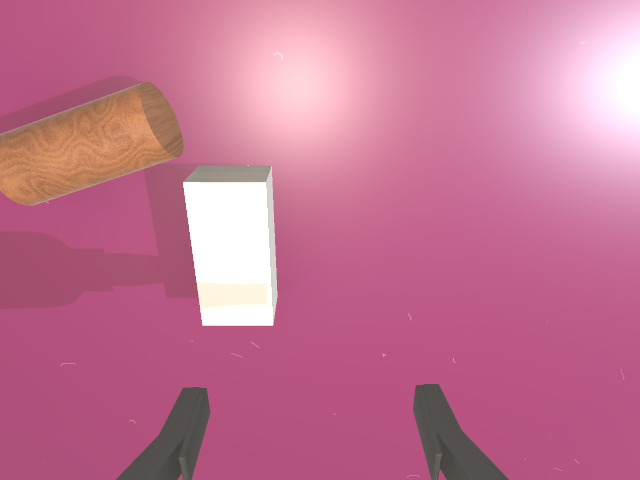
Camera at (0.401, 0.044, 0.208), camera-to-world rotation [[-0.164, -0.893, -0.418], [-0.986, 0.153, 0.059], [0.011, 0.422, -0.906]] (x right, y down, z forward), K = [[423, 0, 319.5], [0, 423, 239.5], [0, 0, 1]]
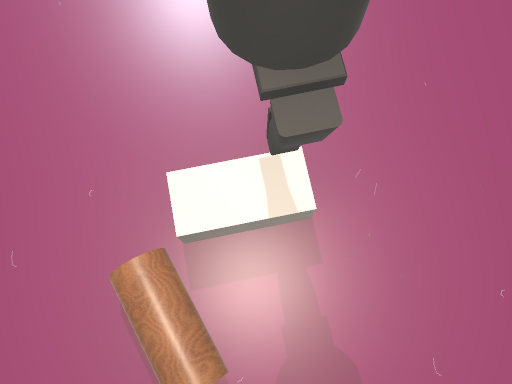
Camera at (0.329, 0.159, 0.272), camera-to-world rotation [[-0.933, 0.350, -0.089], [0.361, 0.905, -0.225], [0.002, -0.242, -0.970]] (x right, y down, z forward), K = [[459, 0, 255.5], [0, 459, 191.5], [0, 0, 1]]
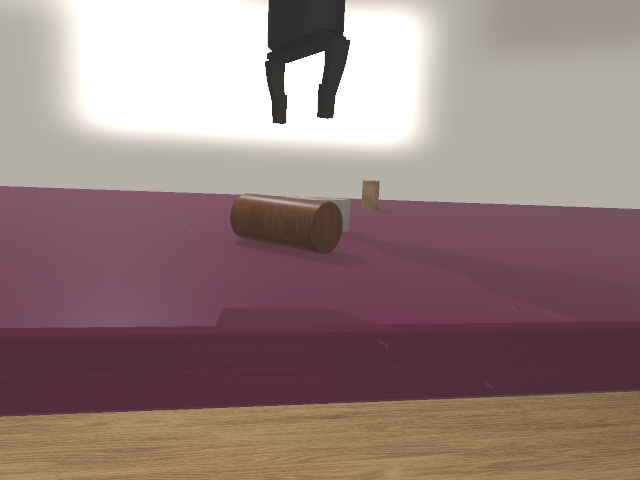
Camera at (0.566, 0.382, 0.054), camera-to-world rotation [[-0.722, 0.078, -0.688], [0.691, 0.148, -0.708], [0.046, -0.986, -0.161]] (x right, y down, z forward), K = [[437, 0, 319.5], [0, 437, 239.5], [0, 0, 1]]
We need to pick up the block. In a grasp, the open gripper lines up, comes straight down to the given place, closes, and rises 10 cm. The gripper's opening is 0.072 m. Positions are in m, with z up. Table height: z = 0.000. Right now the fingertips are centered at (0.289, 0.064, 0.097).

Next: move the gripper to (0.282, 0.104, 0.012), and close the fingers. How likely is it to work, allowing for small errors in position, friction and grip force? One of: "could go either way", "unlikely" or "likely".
likely

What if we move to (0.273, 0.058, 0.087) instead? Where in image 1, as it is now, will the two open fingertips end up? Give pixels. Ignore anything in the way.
(241, 407) and (427, 405)

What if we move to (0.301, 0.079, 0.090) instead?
(164, 363) and (365, 361)
